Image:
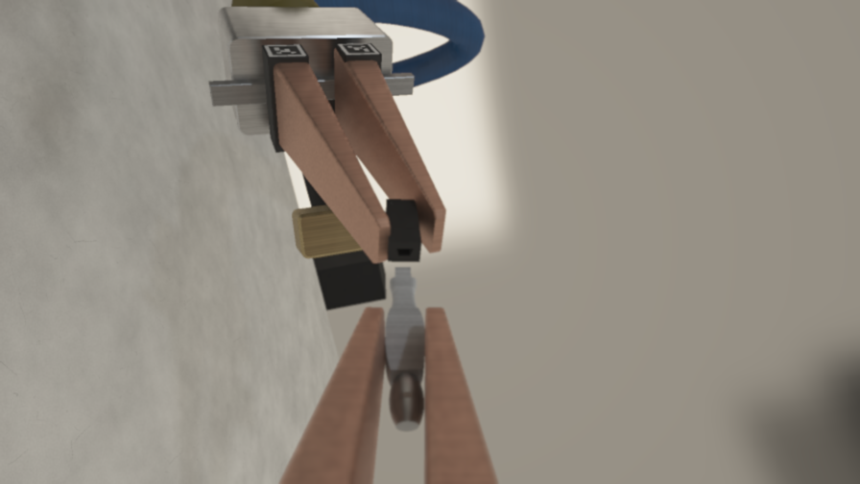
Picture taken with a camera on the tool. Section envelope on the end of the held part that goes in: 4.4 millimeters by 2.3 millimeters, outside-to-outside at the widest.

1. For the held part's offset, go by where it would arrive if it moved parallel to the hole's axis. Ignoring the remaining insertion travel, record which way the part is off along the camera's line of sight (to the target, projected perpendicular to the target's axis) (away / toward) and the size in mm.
Toward, 1.3 mm
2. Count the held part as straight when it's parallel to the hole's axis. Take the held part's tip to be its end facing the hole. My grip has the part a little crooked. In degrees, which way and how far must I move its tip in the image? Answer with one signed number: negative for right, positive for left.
2°
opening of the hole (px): [404, 252]
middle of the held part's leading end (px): [402, 269]
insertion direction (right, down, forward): [-0.10, -0.60, 0.79]
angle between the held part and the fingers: 13 degrees
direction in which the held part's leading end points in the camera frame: [-0.06, -0.60, 0.80]
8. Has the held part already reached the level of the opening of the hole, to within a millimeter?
no
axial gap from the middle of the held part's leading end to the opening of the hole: 9.4 mm
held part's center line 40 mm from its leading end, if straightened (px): [413, 386]
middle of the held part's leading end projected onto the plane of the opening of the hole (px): [400, 249]
